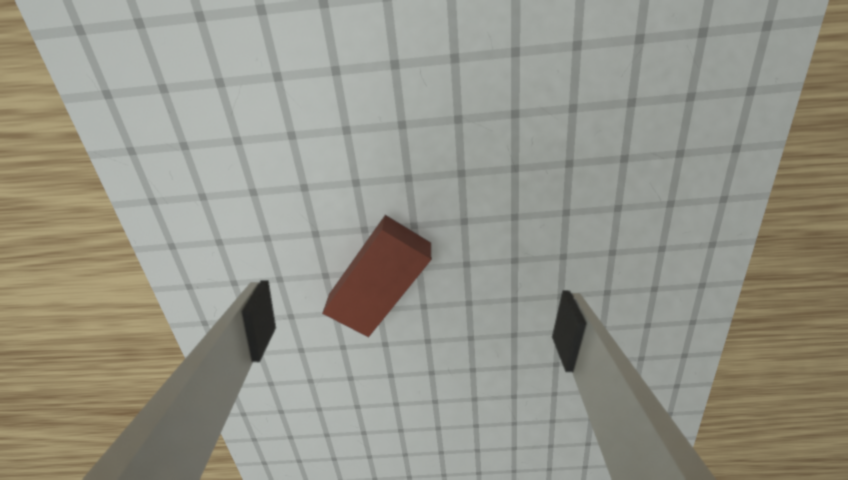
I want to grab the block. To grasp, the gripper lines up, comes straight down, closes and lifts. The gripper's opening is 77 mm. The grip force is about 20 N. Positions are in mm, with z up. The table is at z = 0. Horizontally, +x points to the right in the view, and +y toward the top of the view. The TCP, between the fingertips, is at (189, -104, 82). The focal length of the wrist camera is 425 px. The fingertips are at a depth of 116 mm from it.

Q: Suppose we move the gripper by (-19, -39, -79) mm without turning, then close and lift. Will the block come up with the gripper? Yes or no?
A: Yes

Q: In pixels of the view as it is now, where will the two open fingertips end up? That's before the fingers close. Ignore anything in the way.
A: (299, 271) and (460, 277)

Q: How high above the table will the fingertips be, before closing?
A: 3 mm

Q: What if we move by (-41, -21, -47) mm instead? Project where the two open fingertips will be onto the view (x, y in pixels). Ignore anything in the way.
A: (214, 276) and (411, 283)

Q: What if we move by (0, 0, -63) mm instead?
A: (323, 209) and (513, 216)

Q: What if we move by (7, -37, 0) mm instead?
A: (314, 401) and (560, 408)

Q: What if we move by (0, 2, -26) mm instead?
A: (298, 250) and (535, 258)
